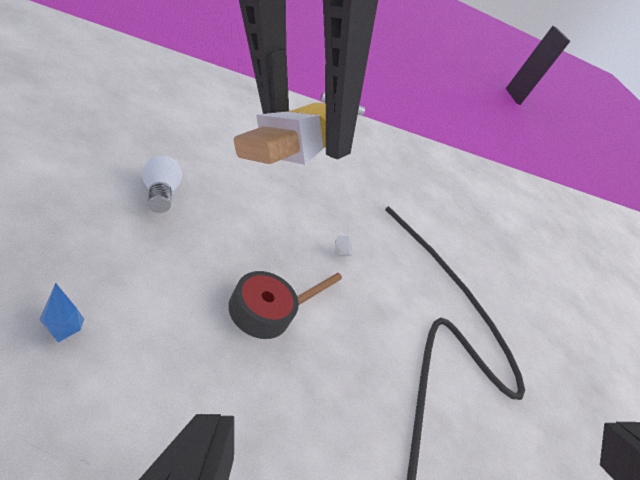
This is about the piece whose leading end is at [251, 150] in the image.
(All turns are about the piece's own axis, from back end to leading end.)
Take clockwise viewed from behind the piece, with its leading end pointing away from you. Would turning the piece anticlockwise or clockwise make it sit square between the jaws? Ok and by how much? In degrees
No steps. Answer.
Anticlockwise, 8.0°
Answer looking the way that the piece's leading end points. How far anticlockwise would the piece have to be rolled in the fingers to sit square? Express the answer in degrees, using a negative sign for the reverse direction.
+8.0
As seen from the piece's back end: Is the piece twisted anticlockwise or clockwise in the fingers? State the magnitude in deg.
Clockwise, 8.0°
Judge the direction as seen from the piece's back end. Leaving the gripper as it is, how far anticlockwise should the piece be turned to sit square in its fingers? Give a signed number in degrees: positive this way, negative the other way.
+8.0
